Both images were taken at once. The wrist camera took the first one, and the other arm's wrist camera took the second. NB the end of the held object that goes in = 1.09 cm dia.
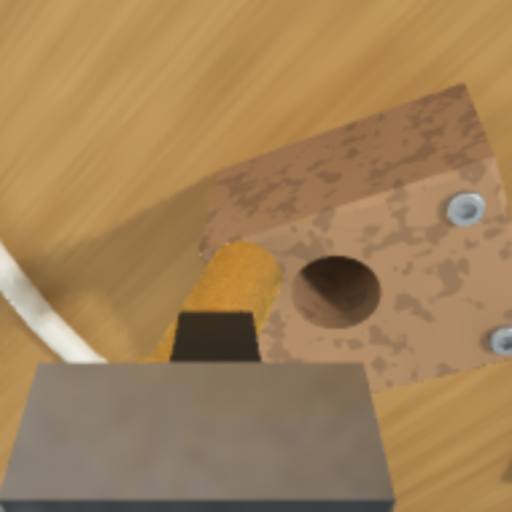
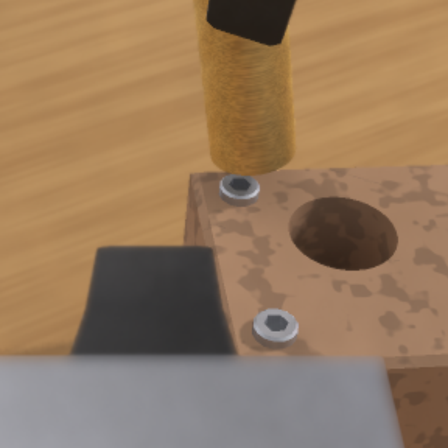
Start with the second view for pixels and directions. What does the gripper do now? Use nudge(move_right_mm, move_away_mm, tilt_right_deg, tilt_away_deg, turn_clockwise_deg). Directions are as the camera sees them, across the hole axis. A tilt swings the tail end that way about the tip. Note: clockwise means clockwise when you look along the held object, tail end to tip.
nudge(12.9, -7.1, 11, -2, 0)
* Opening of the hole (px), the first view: (335, 293)
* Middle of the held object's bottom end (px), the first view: (245, 274)
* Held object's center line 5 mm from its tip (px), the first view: (235, 292)
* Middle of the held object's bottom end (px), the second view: (252, 150)
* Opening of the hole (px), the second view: (343, 232)
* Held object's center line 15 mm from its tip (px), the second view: (244, 47)
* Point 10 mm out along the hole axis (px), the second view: (356, 170)
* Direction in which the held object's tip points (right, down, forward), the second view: [0.12, 0.78, 0.62]
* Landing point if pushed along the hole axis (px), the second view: (248, 180)
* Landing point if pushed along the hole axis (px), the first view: (248, 256)

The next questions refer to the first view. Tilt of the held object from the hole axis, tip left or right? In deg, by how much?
Right, 11°
